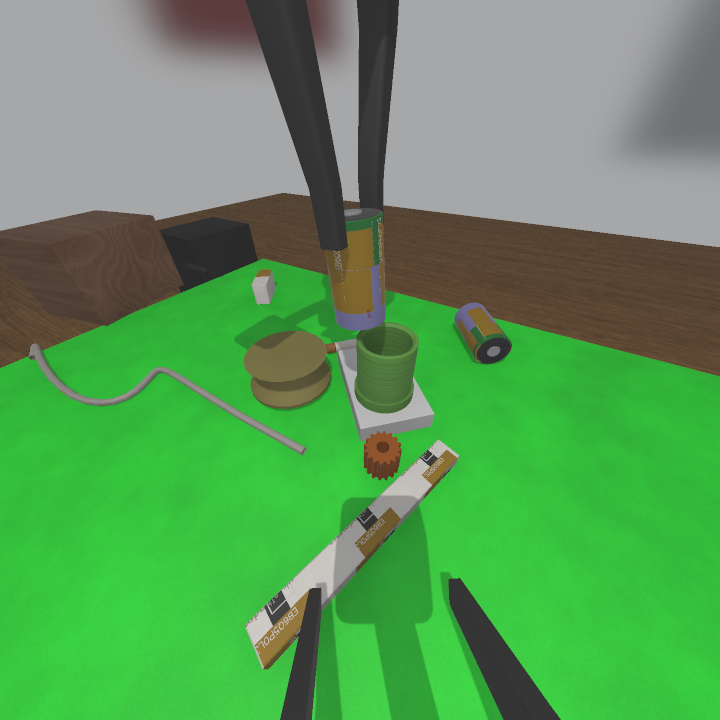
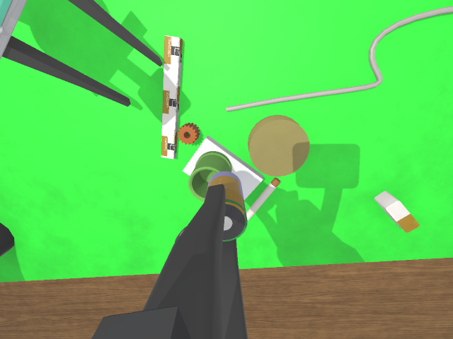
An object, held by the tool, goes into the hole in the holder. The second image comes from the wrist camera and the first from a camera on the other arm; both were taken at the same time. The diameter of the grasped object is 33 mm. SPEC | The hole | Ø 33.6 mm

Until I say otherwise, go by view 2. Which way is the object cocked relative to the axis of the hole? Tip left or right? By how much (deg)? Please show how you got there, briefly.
Tip at (224, 186)
50 mm back along its center line: (224, 214)
If it were straight, that would be at (218, 215)
The difference has a component of 4.8 px right
At about 1.32 px/mm, that's 4.8 / 1.32 = 3.6 mm
Its rear end leans asin(3.6 / 50) = 4° that way, so its tip points left
Answer: left, 4°

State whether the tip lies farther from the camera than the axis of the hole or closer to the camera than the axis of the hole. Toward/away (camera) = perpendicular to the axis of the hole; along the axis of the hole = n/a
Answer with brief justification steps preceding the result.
View 2: tip at (224, 186), hole at (207, 185)
View 1: tip at (361, 317), hole at (387, 338)
Let g be the gap along the axis, d the offset away from view 2's camera, and s the offset to the right in view 2
s ≈ 17.3 mm
In view 2 it looks -4.8 mm out along the axis: 0.47 g + 0.88 d - 0.07 s = -4.8
In view 1 it looks 12.4 mm out along the axis: 0.82 g + 0.38 d + 0.44 s = 12.4
Solving: g = 10.3 mm, d = -9.6 mm
Answer: closer

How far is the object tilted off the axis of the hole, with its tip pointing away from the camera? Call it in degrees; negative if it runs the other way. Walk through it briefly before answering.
If it were straight, the object would be seen about 27° from end-on
It's seen about 25° from end-on
Its rear end leans 27 - 25 = 2° closer to the camera, so its tip points farther from the camera
Answer: 2
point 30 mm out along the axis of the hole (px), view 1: (390, 296)
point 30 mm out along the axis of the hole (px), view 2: (201, 199)
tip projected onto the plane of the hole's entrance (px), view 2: (225, 182)
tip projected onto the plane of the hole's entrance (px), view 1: (361, 330)
